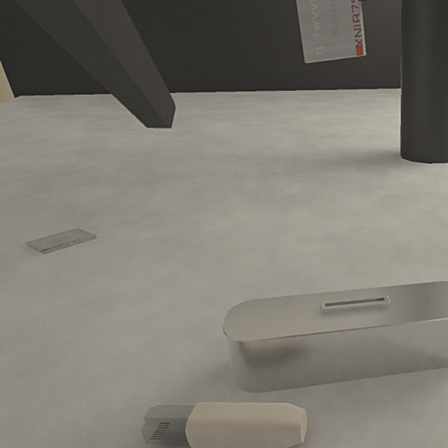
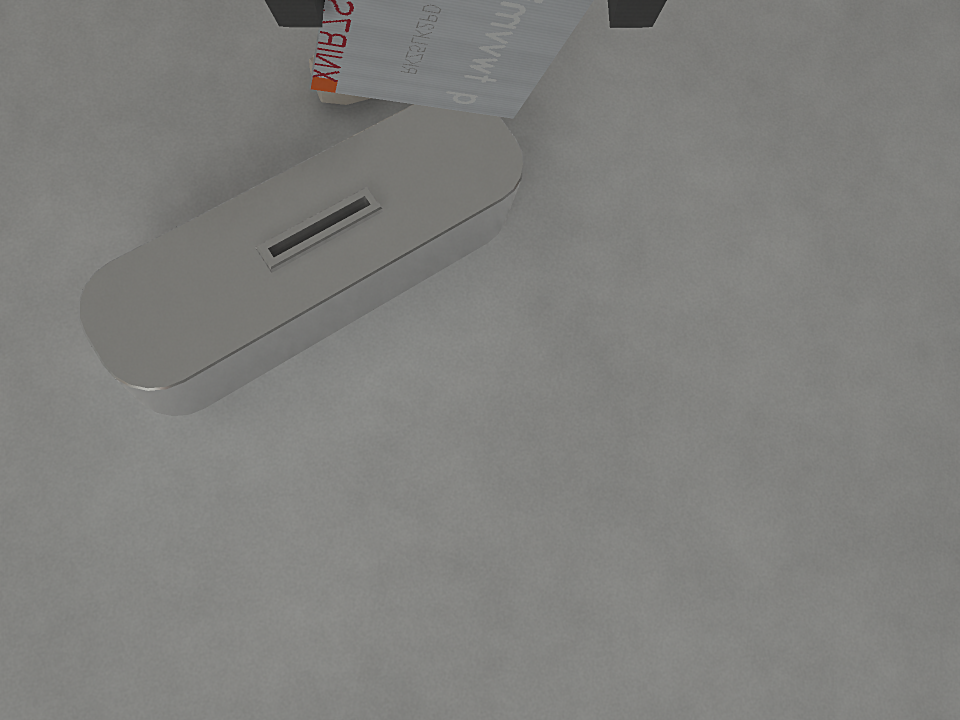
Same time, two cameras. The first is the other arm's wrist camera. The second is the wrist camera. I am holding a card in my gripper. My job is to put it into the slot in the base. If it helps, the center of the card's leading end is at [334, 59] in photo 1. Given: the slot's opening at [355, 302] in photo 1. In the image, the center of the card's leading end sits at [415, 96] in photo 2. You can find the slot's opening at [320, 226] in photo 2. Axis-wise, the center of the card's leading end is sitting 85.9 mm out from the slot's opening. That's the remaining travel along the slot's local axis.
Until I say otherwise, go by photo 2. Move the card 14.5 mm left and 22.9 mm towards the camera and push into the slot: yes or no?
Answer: No. That move goes the wrong way. Tilt the card's tail end 7 degrees left and 6 degrees away from the camera, pivoting on its lower end. Twist it 34 degrees counterclockwise, as seen from its tail end. Shift the card 14.5 mm left and 22.9 mm away from the camera. Then guide it straight in.
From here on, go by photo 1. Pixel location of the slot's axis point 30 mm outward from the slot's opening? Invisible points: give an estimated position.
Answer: [352, 233]
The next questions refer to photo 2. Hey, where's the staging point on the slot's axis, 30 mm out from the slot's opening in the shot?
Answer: [313, 157]
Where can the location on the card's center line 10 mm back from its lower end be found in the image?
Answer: [433, 52]
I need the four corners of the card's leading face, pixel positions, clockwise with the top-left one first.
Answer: [311, 73], [513, 103], [512, 119], [310, 90]
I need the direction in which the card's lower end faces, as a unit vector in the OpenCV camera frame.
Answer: [-0.27, 0.18, 0.95]
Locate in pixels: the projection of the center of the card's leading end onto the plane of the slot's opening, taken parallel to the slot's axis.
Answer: [389, 325]
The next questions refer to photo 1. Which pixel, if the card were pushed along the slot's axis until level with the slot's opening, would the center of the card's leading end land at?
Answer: [346, 272]
